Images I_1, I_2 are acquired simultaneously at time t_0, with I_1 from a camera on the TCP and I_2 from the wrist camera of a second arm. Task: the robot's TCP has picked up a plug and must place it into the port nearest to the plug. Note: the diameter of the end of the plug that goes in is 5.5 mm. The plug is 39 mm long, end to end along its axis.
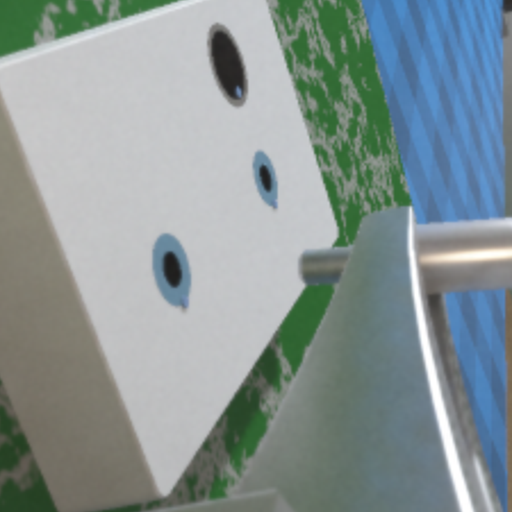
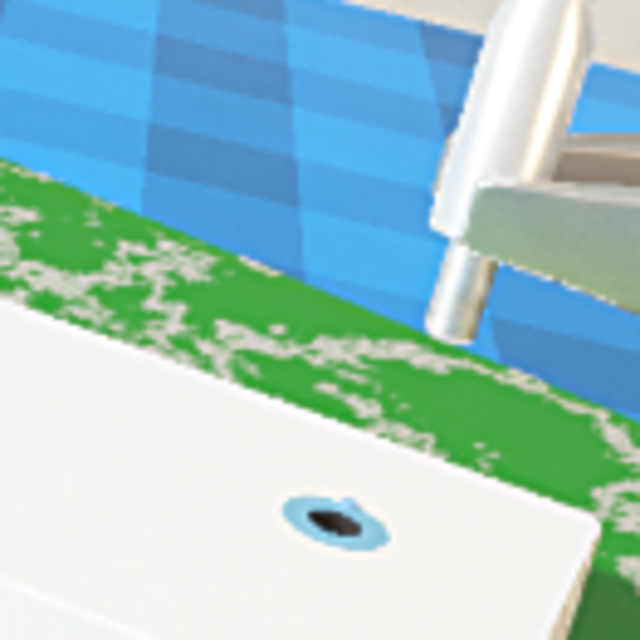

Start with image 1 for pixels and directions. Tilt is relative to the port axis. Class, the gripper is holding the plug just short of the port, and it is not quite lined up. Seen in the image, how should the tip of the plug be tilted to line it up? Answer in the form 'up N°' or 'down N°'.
down 8°
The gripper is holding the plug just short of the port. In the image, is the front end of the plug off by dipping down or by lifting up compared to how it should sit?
up
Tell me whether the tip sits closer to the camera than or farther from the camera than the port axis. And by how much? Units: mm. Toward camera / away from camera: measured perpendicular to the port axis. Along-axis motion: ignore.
Closer, 4.4 mm
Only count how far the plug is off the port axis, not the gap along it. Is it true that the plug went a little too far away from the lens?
No
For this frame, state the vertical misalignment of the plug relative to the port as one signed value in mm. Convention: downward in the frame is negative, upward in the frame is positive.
-4.0 mm
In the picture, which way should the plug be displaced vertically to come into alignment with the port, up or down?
Up
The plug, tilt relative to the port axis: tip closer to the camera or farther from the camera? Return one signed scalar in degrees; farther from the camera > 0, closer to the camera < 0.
-3
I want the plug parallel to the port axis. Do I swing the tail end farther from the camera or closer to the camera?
Closer
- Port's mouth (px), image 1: (172, 269)
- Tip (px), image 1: (301, 267)
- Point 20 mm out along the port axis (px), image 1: (289, 244)
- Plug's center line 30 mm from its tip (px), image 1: (497, 254)
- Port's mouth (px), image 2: (335, 523)
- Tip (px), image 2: (447, 338)
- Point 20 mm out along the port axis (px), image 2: (385, 352)
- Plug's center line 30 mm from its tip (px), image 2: (534, 59)
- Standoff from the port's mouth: 22.8 mm
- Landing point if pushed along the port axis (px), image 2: (388, 533)
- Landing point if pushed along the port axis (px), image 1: (163, 297)
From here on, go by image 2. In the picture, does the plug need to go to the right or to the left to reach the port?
It needs to go to the left.
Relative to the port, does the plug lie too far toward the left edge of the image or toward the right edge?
It lies too far toward the right edge.
